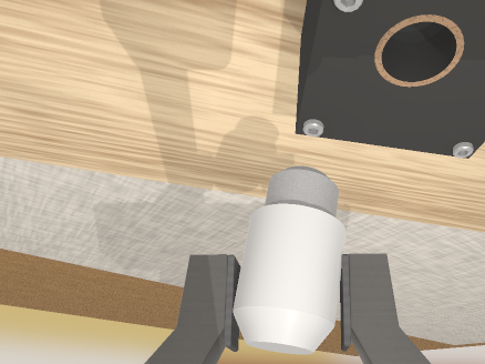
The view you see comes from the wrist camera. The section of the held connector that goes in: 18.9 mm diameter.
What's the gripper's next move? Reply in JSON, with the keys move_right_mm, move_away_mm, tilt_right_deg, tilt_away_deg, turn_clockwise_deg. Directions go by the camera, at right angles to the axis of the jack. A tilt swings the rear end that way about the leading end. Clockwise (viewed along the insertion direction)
{"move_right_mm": 29.6, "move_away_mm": -7.1, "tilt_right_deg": 5, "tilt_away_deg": 1, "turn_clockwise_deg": 0}

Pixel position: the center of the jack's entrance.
[418, 54]

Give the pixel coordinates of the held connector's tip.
[305, 180]

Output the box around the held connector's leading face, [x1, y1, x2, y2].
[281, 165, 329, 192]

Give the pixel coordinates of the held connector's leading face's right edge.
[329, 181]

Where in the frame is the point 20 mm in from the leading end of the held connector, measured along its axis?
[294, 248]

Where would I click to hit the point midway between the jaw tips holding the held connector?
[289, 260]

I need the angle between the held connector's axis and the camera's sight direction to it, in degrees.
59

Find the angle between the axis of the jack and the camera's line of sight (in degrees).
45

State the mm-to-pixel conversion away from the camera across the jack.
3.2

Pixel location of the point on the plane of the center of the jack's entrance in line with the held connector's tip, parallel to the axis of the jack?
[310, 80]

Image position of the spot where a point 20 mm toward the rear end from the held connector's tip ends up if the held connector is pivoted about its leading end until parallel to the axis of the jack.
[301, 249]
